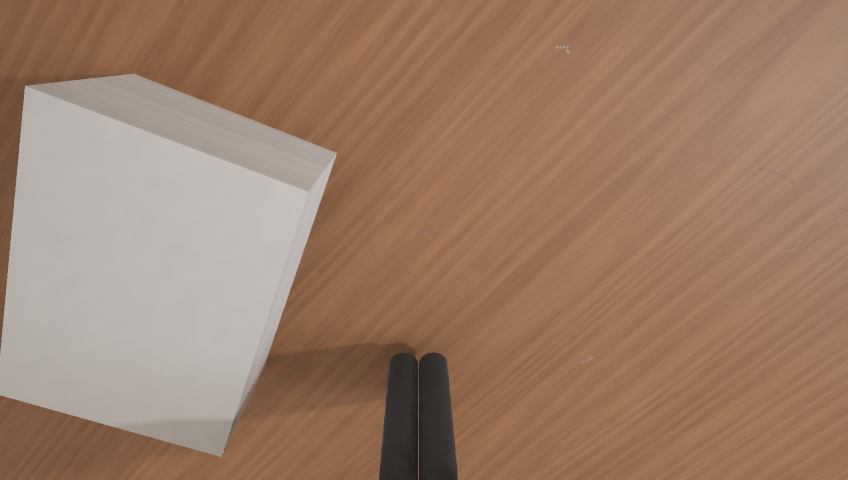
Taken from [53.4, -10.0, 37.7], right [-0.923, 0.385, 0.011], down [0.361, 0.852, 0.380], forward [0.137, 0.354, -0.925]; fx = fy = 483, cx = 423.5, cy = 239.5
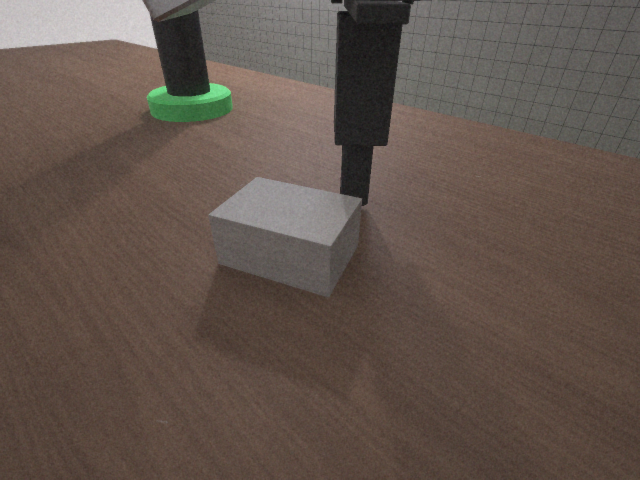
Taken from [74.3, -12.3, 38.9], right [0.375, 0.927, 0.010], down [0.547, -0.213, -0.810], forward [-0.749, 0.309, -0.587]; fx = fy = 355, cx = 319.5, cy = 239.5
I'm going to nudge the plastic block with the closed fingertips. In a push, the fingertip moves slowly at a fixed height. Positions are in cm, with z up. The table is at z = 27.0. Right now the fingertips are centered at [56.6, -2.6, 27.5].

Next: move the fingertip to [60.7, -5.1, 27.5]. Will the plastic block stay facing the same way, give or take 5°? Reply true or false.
false

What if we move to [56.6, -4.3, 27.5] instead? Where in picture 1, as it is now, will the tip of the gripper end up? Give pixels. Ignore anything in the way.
[391, 326]
